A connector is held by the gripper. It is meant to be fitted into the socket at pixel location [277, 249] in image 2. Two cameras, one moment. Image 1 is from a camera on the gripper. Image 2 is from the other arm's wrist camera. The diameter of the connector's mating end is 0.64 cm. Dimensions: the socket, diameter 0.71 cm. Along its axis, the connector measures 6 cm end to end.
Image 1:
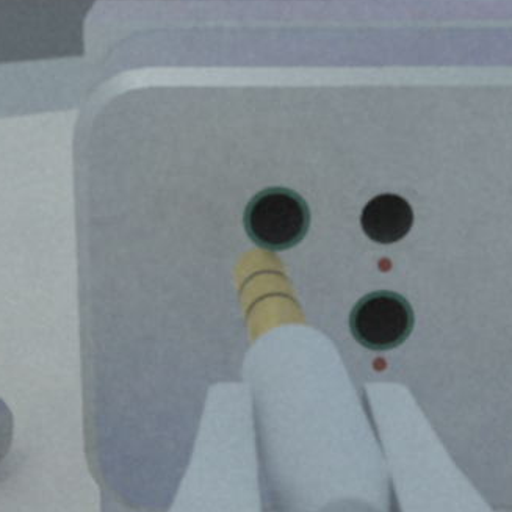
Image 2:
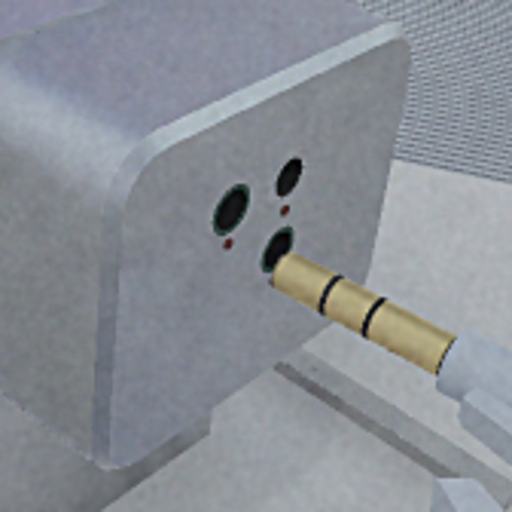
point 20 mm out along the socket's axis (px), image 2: (373, 305)
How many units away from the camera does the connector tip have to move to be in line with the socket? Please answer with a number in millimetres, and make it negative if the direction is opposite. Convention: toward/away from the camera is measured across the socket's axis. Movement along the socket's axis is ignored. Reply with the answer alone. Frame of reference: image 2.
21.0
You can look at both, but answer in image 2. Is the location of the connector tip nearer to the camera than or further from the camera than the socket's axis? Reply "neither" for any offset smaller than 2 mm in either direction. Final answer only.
nearer
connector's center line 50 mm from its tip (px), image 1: (324, 470)
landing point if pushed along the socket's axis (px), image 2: (216, 230)
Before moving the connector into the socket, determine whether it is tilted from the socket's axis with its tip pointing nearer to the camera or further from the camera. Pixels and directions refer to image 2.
nearer
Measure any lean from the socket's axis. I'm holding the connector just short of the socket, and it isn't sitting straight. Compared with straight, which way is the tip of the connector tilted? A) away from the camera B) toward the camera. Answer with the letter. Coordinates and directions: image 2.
B
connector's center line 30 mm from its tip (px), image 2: (454, 360)
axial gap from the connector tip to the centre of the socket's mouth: 12.7 mm
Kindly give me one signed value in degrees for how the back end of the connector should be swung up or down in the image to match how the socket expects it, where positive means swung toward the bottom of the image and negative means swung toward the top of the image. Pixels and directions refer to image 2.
+3°
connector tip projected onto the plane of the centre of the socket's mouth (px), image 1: (252, 237)
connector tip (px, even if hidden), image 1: (257, 270)
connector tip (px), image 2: (280, 268)
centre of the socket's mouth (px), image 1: (381, 320)
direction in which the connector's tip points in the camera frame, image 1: [-0.07, -0.32, 0.95]
